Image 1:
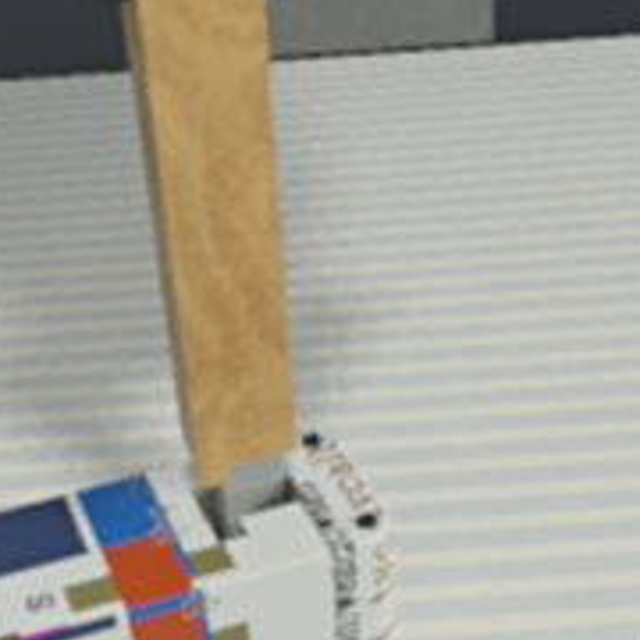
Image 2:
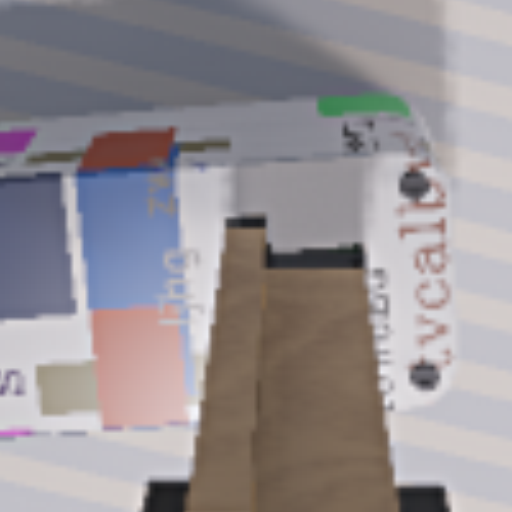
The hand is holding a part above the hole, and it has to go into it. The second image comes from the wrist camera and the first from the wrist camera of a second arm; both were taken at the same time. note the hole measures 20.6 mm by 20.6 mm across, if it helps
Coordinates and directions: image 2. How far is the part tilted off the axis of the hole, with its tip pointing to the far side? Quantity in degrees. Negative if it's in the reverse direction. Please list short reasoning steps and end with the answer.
If it were straight, the part would be seen about 16° from end-on
It's seen about 16° from end-on
Its back end leans 16 - 16 = 0°
Answer: 0
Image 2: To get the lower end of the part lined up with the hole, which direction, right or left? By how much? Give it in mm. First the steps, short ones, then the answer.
Tip at (293, 296), hole at (298, 279)
Gap along the axis ≈ 12.2 mm
Pushed straight in, it lands at (293, 275)
Its miss has a component of 4.4 px left
Scale that way ≈ 6.64 px/mm
Offset = 4.4 / 6.64 = 0.7 mm
Answer: right, 0.7 mm
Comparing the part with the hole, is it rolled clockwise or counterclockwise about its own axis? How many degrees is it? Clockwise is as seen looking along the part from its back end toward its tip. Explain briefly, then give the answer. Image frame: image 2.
Across its tip, its midline runs from (223, 295) to (364, 298)
Matched to the hole, that would run from (223, 301) to (363, 291)
So it's rolled about 6° clockwise
Answer: clockwise, 6 degrees
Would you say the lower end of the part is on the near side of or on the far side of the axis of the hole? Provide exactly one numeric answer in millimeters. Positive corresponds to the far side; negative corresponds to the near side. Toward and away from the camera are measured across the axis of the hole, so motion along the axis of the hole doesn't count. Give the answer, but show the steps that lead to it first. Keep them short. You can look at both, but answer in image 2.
Image 2: tip at (293, 296), hole at (298, 279)
Image 1: tip at (241, 448), hole at (251, 499)
Let g be the gap along the axis, d the offset away from image 2's camera, and s the offset to the right in image 2
s ≈ -0.7 mm
In image 2 it looks 2.6 mm out along the axis: 0.26 g + 0.97 d = 2.6
In image 1 it looks 10.1 mm out along the axis: 0.8 g - 0.58 d + 0.12 s = 10.1
Solving: g = 12.3 mm, d = -0.6 mm
Answer: -0.6
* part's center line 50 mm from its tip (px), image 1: (216, 208)
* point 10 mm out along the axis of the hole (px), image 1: (246, 459)
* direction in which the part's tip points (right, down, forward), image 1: [0.05, 0.76, 0.65]
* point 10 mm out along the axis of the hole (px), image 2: (298, 296)
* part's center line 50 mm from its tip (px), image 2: (294, 408)
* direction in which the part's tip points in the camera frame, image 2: [-0.03, -0.34, 0.94]
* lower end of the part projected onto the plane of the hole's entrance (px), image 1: (247, 498)
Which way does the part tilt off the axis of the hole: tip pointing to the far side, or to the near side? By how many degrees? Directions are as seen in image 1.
0 degrees
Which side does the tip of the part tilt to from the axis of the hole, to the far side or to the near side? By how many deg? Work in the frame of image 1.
0 degrees
